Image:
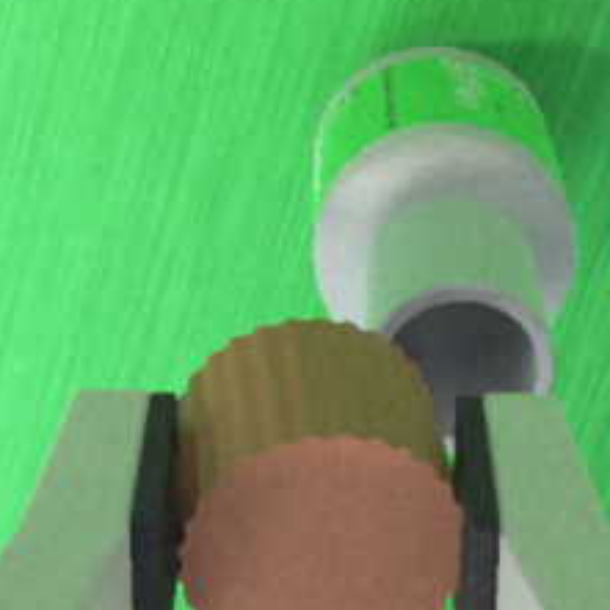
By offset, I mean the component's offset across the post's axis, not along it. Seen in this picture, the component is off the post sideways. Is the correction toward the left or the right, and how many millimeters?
Toward the right, 14.9 mm

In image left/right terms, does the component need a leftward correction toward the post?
No

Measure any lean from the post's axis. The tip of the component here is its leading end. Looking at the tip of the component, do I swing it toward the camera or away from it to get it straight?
Away

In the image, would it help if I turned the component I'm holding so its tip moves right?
Yes

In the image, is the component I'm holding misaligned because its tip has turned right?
No

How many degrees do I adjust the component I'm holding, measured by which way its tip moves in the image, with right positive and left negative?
6.4°
